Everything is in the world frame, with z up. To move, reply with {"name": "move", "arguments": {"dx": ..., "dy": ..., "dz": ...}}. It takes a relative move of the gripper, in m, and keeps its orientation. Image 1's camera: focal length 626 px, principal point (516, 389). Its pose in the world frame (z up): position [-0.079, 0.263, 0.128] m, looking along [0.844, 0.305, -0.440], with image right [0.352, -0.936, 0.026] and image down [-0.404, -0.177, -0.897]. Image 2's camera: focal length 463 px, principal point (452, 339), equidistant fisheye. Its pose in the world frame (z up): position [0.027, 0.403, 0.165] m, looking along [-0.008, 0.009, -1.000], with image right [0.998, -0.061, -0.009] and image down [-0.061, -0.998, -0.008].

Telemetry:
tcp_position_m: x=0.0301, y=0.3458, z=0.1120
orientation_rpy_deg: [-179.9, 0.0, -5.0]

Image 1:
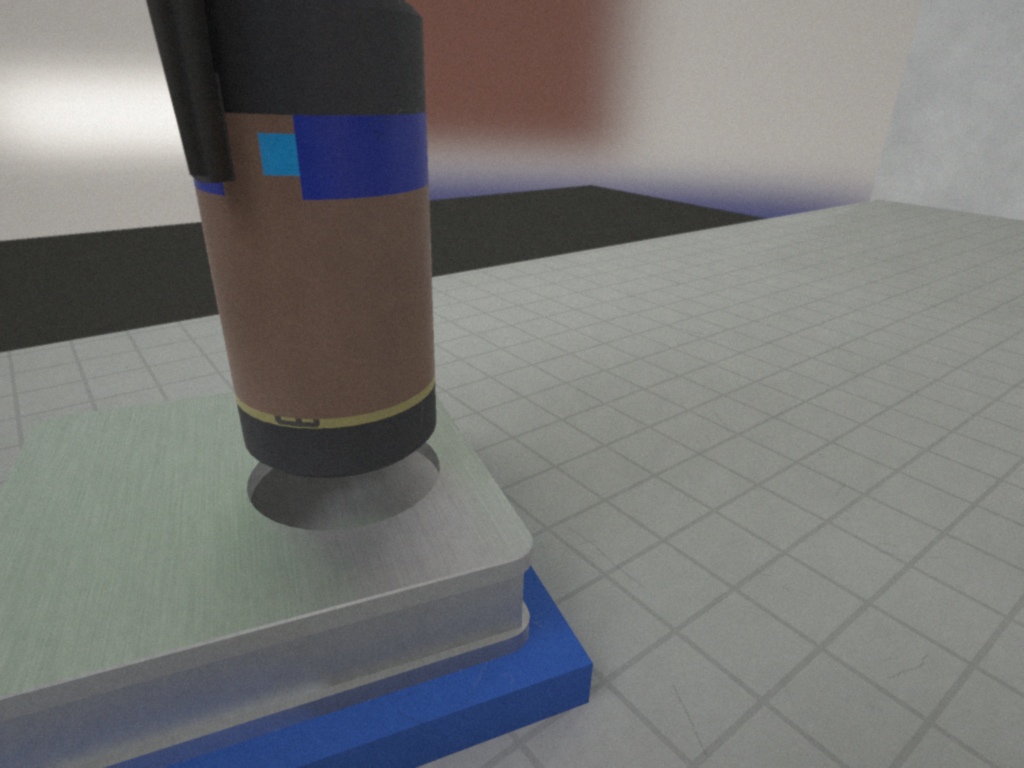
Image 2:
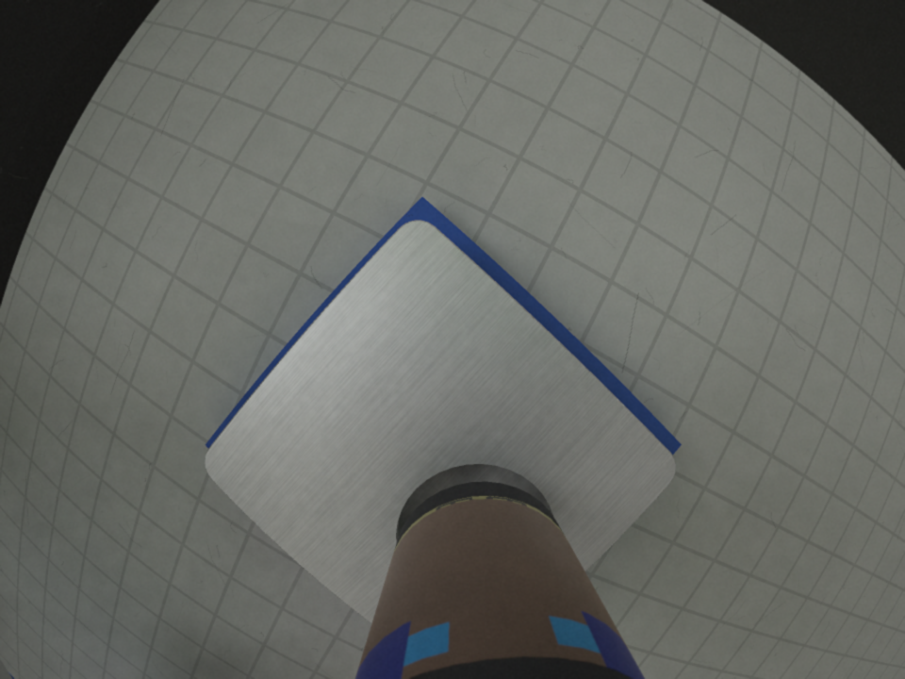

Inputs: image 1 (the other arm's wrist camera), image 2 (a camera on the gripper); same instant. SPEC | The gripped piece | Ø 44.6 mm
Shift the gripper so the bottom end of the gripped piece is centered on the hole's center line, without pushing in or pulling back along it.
{"name": "move", "arguments": {"dx": -0.0006, "dy": 0.0002, "dz": 0.0000}}
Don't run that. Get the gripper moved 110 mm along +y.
{"name": "move", "arguments": {"dx": 0.0000, "dy": 0.1100, "dz": 0.0000}}
